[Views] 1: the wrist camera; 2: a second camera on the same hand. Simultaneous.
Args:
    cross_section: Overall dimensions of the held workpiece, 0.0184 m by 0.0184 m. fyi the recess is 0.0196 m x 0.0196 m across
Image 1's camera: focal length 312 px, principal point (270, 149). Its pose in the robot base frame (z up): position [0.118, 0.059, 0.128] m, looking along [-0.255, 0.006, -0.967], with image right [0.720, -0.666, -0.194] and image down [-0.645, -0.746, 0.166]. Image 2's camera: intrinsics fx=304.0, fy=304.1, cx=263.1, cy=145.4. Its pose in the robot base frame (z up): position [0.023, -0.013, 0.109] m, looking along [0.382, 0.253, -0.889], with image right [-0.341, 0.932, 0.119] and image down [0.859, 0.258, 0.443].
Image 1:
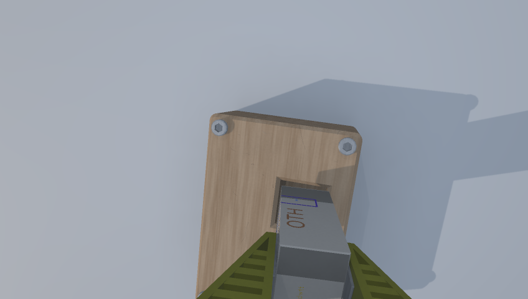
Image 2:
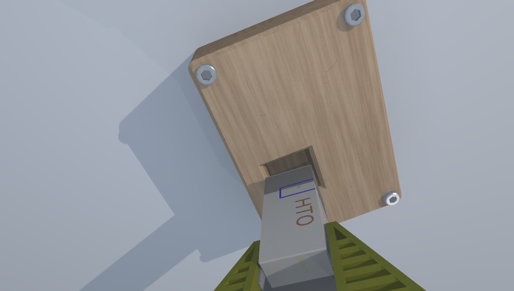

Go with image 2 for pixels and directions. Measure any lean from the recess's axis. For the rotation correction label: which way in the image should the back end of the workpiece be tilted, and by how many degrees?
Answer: Right, 9°
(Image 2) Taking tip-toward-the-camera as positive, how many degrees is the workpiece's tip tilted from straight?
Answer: -3 degrees
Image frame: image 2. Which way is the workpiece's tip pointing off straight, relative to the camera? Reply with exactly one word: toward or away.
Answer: away
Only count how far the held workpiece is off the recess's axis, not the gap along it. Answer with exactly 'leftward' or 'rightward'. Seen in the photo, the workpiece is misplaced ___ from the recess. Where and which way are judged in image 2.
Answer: leftward
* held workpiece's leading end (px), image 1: (301, 209)
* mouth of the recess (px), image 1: (300, 207)
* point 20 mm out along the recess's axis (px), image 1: (294, 226)
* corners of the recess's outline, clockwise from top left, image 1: (279, 180), (327, 188), (320, 233), (274, 224)
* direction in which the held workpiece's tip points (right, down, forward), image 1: [0.05, -0.25, 0.97]
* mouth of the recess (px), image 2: (293, 177)
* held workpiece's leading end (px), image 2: (294, 189)
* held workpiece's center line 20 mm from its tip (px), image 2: (297, 223)
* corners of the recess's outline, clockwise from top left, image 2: (263, 167), (309, 150), (322, 187), (278, 203)
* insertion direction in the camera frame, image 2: [-0.12, -0.44, 0.89]
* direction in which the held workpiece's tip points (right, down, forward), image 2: [0.05, -0.44, 0.90]
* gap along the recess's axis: 6.0 mm
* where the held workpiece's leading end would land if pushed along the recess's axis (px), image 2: (291, 181)
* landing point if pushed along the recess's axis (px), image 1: (303, 204)
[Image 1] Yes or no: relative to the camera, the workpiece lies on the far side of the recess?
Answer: No
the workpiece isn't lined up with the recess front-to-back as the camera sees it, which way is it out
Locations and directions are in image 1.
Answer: forward, toward the camera
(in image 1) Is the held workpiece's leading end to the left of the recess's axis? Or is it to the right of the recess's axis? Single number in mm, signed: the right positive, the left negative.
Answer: 1.0
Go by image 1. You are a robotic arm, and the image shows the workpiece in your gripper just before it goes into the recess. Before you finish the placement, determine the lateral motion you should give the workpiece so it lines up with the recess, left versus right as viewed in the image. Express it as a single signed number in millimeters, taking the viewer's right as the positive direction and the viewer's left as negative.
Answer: -1.0 mm
